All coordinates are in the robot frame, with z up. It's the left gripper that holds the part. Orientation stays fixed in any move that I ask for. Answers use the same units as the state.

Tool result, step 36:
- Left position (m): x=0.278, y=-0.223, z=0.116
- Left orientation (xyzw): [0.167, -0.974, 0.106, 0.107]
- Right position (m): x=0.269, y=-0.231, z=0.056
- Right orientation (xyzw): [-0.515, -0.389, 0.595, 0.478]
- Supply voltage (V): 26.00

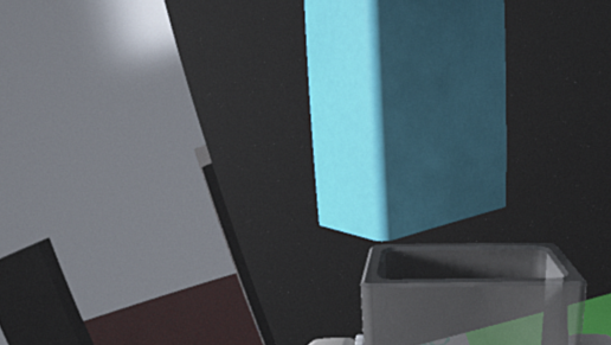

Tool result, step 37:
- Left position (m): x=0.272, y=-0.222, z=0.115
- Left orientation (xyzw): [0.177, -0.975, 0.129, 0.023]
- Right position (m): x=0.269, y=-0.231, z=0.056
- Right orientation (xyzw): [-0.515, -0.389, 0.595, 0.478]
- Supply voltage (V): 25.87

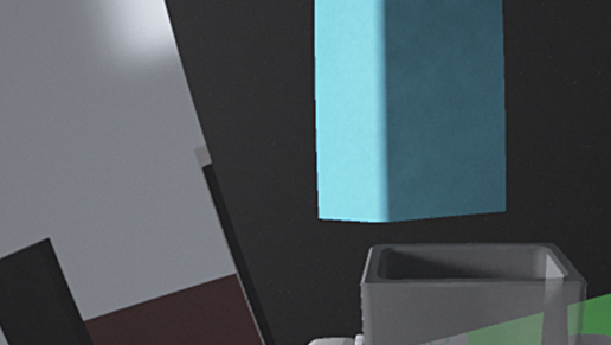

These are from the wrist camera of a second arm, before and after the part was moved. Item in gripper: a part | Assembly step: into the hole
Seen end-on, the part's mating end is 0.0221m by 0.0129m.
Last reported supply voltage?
25.87 V
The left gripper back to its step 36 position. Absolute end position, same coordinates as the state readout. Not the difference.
x=0.278, y=-0.223, z=0.116
